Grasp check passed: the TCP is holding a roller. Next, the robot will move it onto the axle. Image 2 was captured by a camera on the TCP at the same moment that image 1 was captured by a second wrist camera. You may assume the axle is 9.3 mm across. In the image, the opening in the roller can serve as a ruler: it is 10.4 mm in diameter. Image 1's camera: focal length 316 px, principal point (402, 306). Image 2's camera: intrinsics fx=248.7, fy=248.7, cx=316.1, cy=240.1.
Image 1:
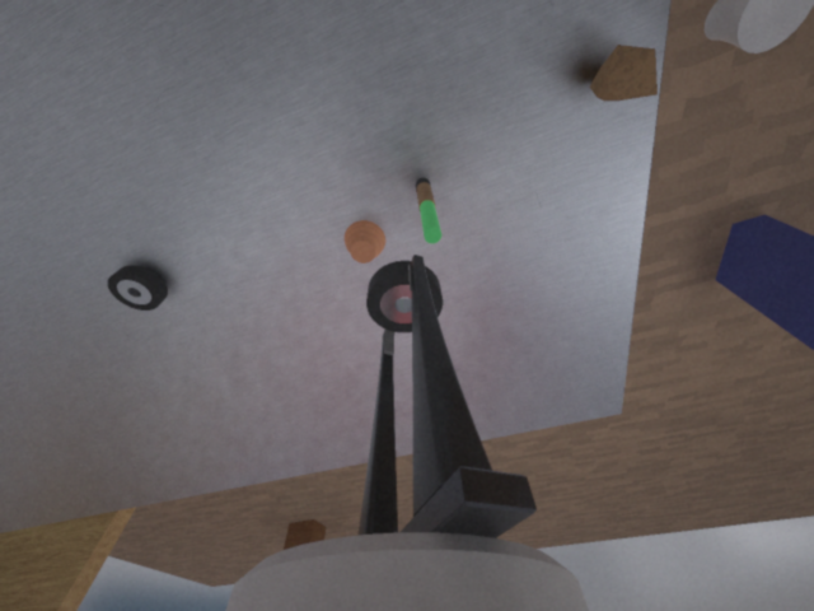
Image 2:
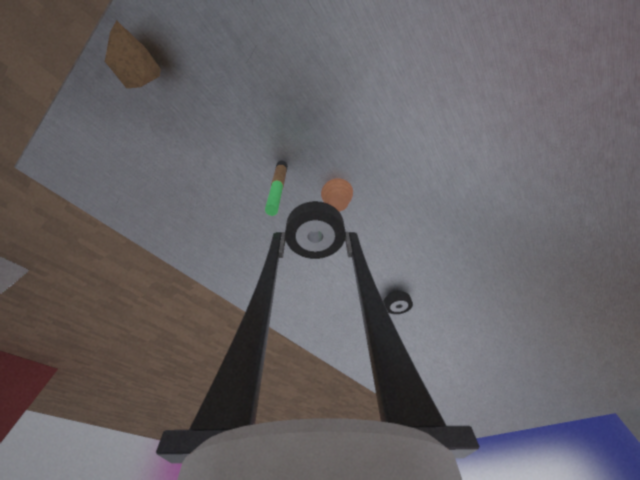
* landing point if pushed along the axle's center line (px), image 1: (403, 280)
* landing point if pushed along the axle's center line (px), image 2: (315, 217)
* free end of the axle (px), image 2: (271, 210)
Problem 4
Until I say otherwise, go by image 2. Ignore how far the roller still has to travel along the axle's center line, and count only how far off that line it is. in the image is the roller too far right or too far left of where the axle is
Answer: too far right
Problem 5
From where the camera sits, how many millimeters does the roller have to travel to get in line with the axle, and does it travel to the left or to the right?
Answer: 31.4 mm, to the left
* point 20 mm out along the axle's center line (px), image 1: (436, 254)
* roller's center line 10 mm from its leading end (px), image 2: (315, 234)
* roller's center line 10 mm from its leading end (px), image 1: (404, 302)
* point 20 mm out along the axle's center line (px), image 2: (267, 226)
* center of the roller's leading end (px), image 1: (404, 291)
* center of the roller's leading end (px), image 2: (315, 225)
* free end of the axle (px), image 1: (432, 235)
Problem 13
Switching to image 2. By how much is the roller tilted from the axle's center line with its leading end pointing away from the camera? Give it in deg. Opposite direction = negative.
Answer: 0
